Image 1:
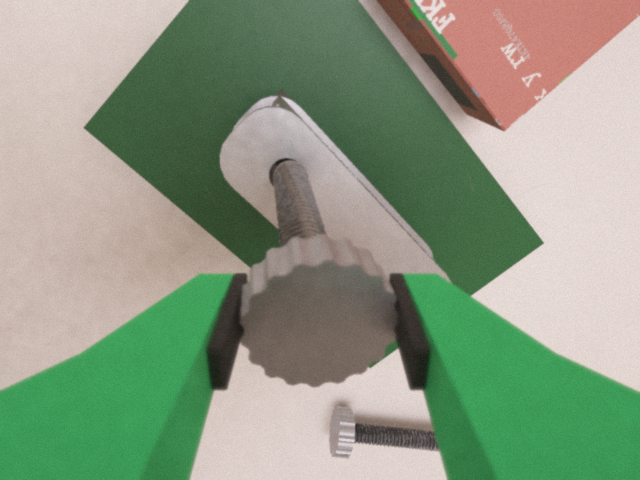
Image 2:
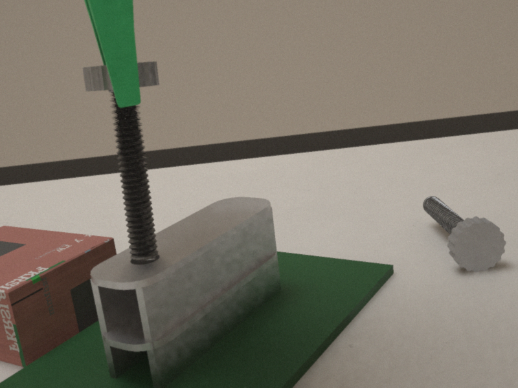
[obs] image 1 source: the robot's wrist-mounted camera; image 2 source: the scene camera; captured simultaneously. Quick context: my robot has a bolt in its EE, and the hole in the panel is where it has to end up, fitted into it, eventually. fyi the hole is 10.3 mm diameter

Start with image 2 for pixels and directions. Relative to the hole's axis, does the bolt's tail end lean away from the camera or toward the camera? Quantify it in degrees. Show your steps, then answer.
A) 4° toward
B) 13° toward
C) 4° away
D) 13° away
If it were straight, the bolt would be seen about 70° from end-on
It's seen about 74° from end-on
Its tail end leans 74 - 70 = 4° away from the camera, so its tip points toward the camera
Answer: C
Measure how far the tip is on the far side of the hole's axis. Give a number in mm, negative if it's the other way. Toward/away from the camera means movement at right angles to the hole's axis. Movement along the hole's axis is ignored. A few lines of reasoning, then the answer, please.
Image 2: tip at (144, 256), hole at (145, 258)
Image 1: tip at (290, 176), hole at (286, 175)
Let g be the gap along the axis, d the offset away from image 2's camera, and s the offset to the right in image 2
s ≈ 0.0 mm
In image 2 it looks 0.9 mm out along the axis: 0.94 g + 0.35 d = 0.9
In image 1 it looks 1.0 mm across the axis (right is positive): 1.0 d + 0.04 s = 1.0
Solving: g = 0.6 mm, d = 1.0 mm
Answer: 1.0
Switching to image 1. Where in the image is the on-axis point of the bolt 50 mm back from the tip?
(309, 270)
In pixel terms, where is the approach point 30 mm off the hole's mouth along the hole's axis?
(284, 216)
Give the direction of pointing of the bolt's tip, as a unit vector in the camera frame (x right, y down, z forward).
[-0.13, -0.48, 0.87]
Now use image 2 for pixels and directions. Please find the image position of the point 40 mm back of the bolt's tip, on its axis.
(130, 143)
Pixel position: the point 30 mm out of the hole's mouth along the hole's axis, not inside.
(130, 176)
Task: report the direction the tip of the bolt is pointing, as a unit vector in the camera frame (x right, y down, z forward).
[0.08, 0.98, 0.21]
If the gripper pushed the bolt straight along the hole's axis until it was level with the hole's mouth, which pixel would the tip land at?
(144, 257)
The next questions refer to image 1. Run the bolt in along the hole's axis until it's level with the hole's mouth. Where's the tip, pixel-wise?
(290, 175)
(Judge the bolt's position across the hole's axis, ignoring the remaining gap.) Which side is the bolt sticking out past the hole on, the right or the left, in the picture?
right
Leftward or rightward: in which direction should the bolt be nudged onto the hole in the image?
Leftward
